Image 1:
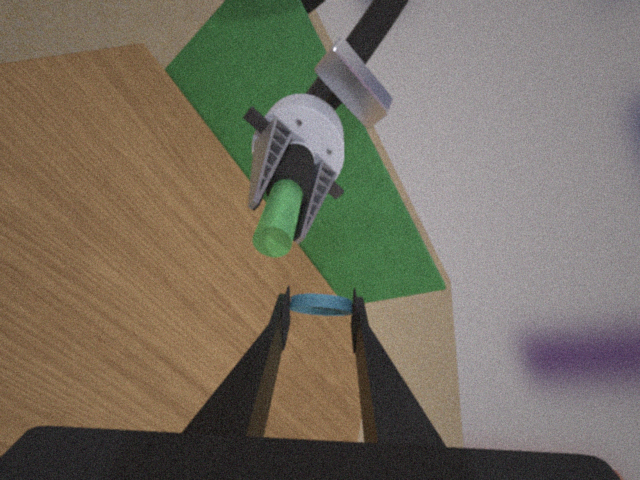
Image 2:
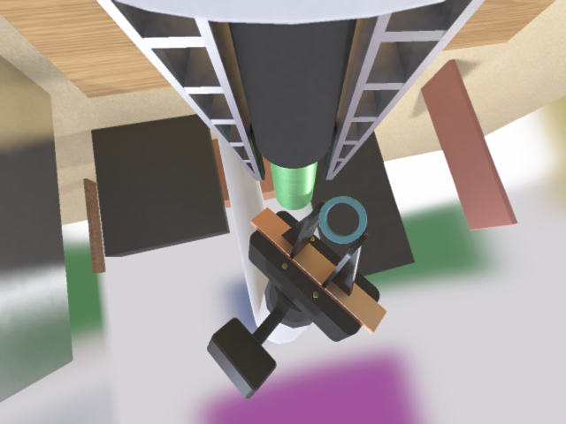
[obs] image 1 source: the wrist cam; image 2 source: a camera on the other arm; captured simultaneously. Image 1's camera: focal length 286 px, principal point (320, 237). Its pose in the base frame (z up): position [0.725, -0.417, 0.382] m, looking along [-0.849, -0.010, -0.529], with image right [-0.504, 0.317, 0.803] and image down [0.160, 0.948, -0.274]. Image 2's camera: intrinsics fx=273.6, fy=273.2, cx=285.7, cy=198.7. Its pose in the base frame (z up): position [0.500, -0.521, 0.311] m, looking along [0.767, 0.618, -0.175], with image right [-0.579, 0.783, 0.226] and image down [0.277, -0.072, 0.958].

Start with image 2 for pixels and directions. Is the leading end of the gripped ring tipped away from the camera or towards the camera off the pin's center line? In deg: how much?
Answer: Towards, 28°
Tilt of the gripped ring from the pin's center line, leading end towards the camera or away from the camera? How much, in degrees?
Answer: Towards, 28°
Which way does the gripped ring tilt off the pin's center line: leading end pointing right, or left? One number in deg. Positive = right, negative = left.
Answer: -13
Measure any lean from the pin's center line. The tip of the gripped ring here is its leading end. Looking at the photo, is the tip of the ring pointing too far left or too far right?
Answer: It's pointing too far left.
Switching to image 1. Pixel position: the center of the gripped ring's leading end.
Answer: (321, 299)
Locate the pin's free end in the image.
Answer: (272, 242)
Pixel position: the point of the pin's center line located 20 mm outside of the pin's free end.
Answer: (264, 269)
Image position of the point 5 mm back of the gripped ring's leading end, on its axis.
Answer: (320, 310)
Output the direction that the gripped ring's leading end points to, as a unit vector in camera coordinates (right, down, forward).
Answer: [0.07, -0.92, 0.37]
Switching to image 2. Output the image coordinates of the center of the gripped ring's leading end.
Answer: (341, 220)
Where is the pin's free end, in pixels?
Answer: (293, 192)
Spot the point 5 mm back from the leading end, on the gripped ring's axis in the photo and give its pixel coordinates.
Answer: (343, 219)
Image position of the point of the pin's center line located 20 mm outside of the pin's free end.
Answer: (294, 205)
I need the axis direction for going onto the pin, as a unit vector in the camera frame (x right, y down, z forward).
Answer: [-0.03, -0.38, -0.92]
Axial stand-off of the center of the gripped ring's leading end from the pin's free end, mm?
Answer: 24.5 mm
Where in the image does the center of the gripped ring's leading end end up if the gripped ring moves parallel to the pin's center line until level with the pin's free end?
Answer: (348, 205)
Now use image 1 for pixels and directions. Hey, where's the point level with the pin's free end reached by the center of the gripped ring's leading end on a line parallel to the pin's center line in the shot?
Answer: (323, 264)
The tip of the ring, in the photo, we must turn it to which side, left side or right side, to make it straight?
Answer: right
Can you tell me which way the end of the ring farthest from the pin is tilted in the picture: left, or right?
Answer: Right
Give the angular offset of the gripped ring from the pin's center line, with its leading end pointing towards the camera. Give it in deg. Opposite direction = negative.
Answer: +30
